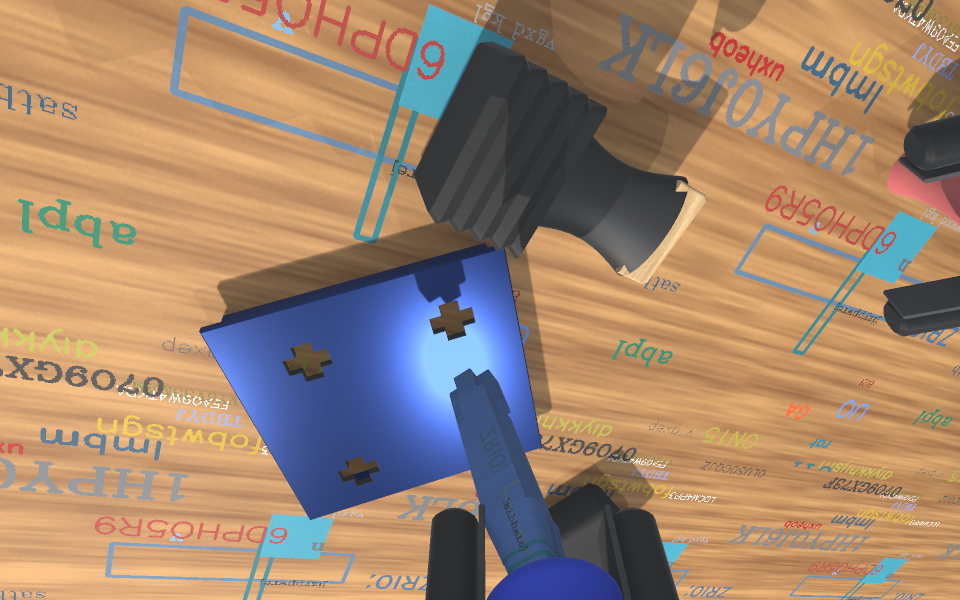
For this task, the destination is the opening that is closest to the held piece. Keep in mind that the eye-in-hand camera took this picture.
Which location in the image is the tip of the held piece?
x=473, y=386
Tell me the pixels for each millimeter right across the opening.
3.7
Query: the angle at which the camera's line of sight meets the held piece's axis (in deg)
40°
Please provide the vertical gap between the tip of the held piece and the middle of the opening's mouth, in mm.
21.6 mm
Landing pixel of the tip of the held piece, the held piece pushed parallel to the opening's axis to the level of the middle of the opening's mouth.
x=457, y=337
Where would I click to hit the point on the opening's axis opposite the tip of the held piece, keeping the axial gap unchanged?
x=468, y=368
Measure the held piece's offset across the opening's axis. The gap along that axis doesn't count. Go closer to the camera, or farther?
Closer.
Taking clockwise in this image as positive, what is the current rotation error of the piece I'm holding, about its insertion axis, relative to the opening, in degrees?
-19°
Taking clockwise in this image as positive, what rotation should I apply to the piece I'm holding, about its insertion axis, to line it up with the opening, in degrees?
+19°
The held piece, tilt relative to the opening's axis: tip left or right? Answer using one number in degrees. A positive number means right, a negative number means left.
-1
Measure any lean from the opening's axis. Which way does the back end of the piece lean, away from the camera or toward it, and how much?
Toward the camera, 2 degrees.
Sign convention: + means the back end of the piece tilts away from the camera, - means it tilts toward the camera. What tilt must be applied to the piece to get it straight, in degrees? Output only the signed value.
+2
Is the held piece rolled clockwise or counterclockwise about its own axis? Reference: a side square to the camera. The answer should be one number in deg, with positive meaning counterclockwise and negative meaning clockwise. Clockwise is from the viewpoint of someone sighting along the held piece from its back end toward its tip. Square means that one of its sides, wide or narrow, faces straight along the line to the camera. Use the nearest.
16
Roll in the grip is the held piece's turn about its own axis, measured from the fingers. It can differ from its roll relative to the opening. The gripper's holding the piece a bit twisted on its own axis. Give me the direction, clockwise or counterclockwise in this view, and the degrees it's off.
Counterclockwise, 31°
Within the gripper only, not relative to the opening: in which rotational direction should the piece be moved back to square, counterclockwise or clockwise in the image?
Clockwise
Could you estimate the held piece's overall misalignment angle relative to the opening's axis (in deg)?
2°
